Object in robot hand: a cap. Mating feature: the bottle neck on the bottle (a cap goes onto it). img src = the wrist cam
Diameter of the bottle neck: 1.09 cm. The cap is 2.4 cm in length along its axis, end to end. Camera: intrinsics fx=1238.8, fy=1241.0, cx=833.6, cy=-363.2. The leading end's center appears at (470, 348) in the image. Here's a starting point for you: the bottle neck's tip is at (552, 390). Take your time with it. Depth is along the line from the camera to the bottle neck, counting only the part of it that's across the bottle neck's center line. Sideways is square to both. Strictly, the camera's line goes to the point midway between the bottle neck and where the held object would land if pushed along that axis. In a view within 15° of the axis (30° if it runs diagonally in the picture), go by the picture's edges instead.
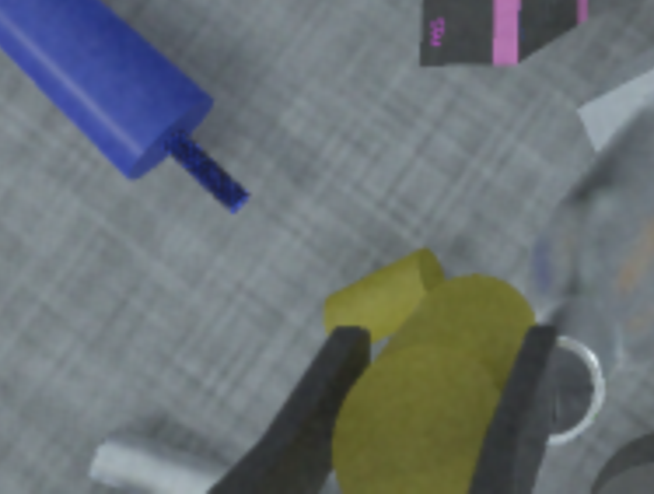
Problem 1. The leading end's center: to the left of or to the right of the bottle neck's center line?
Left
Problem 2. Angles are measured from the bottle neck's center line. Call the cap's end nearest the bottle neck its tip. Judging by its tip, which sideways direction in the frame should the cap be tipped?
Right
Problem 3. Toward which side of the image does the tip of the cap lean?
Left
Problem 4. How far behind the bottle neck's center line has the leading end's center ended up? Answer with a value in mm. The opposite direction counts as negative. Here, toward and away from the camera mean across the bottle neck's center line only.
-0.6
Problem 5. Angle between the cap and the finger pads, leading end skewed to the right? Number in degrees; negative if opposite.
-5
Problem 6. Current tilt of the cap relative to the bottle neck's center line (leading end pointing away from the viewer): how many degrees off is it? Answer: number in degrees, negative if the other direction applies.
5
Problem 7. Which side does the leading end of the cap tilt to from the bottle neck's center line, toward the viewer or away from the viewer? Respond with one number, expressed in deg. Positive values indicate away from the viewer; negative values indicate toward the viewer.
5
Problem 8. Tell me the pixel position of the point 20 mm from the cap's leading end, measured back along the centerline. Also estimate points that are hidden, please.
(430, 419)
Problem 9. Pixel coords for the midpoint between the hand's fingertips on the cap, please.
(450, 360)
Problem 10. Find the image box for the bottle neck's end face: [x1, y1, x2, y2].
[502, 336, 602, 445]
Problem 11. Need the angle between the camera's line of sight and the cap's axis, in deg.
18°
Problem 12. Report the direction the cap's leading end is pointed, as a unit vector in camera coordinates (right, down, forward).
[-0.10, 0.24, 0.97]
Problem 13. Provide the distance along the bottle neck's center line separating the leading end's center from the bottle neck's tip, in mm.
4.4 mm
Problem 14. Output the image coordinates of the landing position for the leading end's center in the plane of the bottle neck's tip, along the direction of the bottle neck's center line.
(481, 333)
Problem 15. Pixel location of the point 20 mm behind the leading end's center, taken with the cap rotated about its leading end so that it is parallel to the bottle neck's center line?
(408, 433)
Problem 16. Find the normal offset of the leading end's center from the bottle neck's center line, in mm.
9.9 mm
